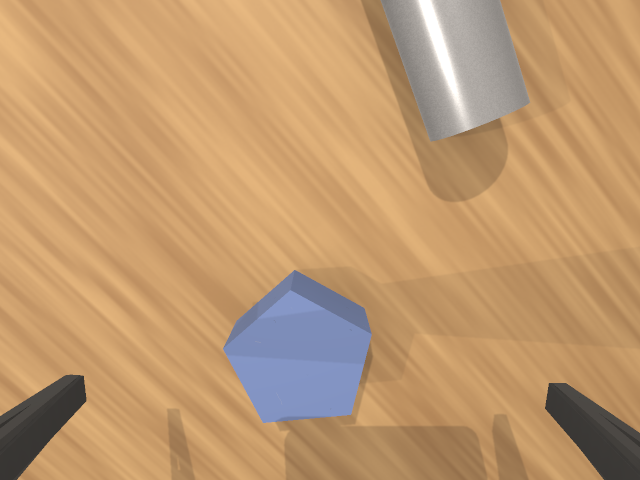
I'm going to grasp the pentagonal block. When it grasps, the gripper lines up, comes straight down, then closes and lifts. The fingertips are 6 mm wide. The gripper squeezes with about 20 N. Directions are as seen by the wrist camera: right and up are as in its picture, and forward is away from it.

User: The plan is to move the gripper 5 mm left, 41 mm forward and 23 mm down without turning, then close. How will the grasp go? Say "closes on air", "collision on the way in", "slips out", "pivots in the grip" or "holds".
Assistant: closes on air

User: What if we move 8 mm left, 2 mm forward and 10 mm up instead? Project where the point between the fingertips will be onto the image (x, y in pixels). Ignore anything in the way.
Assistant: (283, 346)

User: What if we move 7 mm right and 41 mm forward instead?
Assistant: (338, 345)
